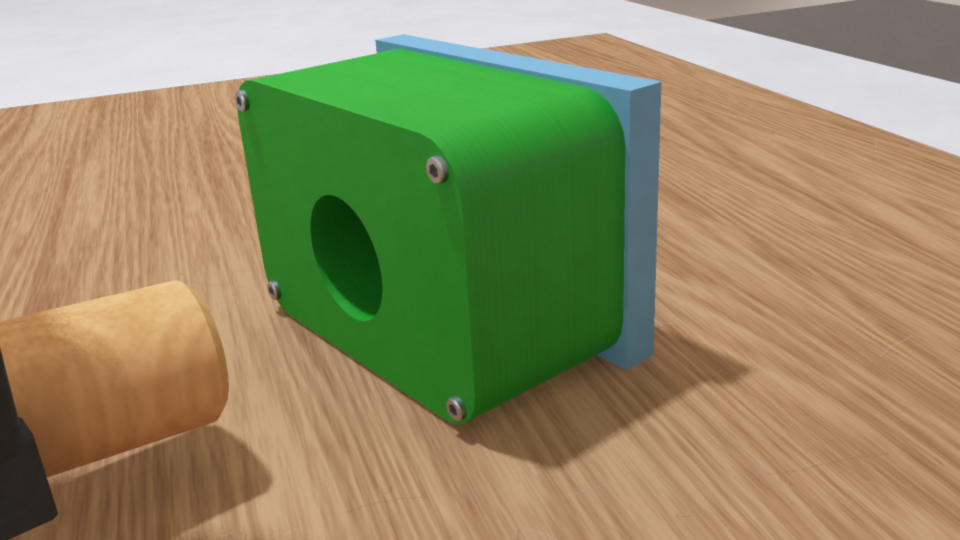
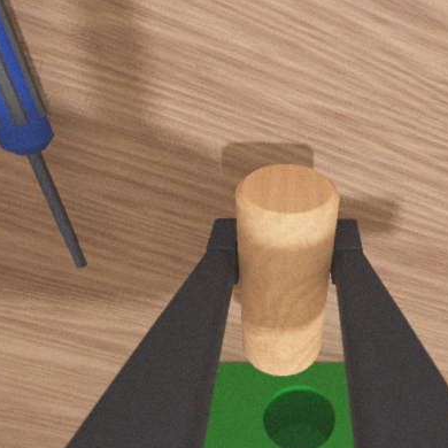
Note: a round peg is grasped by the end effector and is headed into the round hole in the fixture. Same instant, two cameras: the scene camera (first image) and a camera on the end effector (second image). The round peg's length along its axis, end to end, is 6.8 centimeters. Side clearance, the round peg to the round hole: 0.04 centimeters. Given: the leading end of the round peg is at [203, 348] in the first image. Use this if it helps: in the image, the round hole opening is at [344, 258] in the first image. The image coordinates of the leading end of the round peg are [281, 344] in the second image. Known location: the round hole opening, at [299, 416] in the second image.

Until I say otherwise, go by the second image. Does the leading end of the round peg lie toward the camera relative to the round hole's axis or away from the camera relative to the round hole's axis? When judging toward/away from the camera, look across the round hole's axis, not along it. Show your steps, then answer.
The second image: tip at [281, 344], round hole at [299, 416]
The first image: tip at [203, 348], round hole at [344, 258]
Let g be the gap along the axis, d the offset away from the second image's camera, and s the offset to the right in the second image
s ≈ -6.5 mm
In the second image it looks 24.0 mm out along the axis: 0.54 g + 0.84 d + 0.03 s = 24.0
In the first image it looks 31.5 mm out along the axis: 0.9 g + 0.19 d + 0.4 s = 31.5
Solving: g = 36.8 mm, d = 5.1 mm
Answer: away
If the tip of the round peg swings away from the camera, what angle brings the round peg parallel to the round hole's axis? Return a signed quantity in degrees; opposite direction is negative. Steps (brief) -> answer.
If it were straight, the round peg would be seen about 41° from end-on
It's seen about 36° from end-on
Its back end leans 41 - 36 = 5° toward the camera, so its tip points away from the camera
Answer: -5
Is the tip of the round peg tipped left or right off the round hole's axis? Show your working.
Tip at [281, 344]
50 mm back along its center line: [285, 239]
If it were straight, that would be at [278, 231]
The difference has a component of 7.0 px right
At about 3.35 px/mm, that's 7.0 / 3.35 = 2.1 mm
Its back end leans asin(2.1 / 50) = 2° that way, so its tip points left
Answer: left
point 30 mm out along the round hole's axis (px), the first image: [217, 303]
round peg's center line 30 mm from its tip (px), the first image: [37, 395]
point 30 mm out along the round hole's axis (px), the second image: [299, 367]
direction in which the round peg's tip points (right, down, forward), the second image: [-0.05, 0.80, 0.60]
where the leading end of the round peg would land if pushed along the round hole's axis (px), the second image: [283, 405]
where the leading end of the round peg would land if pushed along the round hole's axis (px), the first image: [363, 288]
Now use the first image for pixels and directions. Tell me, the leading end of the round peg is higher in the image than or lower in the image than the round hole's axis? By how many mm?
lower, 7.4 mm
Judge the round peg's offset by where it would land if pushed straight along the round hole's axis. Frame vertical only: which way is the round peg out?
Toward the bottom
